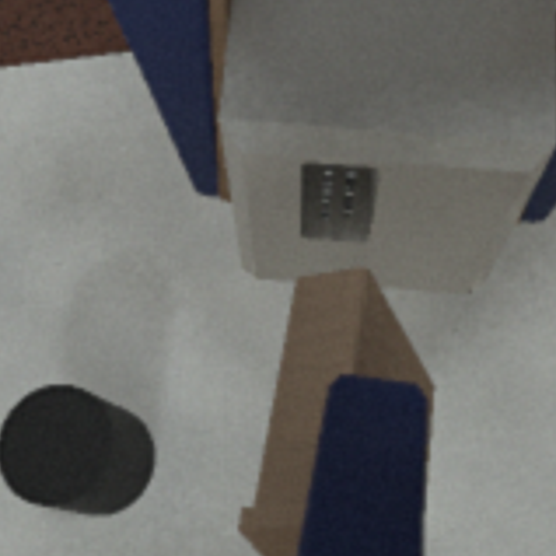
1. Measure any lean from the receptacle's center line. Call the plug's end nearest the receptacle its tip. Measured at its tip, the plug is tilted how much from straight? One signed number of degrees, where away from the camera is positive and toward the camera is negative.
+20°
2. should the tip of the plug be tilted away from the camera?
no
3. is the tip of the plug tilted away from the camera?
yes
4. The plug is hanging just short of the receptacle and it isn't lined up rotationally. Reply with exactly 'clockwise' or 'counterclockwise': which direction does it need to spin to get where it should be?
clockwise
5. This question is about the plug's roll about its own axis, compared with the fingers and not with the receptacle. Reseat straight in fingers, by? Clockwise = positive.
+26°
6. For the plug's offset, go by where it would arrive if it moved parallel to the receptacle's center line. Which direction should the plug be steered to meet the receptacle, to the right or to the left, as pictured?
It should be steered to the left.
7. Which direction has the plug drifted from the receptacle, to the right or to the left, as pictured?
It has drifted to the right.
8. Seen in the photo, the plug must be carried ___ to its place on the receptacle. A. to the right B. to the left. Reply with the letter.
B
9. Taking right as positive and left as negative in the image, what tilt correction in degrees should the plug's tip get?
-4°
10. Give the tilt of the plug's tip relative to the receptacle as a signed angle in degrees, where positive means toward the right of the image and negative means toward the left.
+4°
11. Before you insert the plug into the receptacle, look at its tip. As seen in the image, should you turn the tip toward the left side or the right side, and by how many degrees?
The left side, 4 degrees
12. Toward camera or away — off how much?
5 mm toward the camera.
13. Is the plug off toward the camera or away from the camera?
toward the camera
